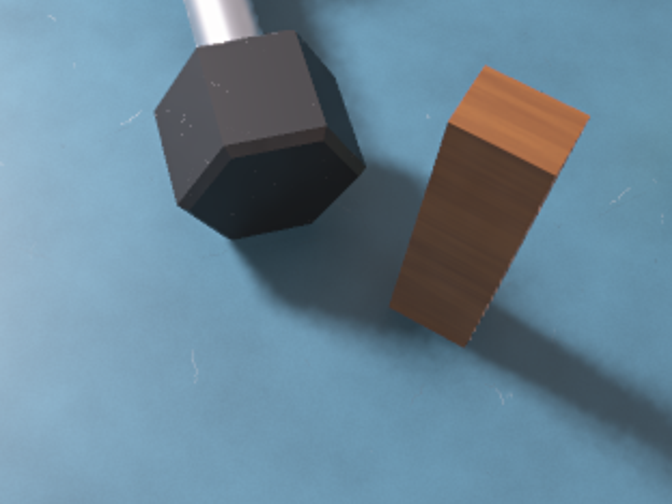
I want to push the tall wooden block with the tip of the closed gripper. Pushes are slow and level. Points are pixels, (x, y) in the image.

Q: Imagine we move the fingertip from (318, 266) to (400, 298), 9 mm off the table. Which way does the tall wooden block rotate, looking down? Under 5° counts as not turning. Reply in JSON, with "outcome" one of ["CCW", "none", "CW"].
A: {"outcome": "CCW"}
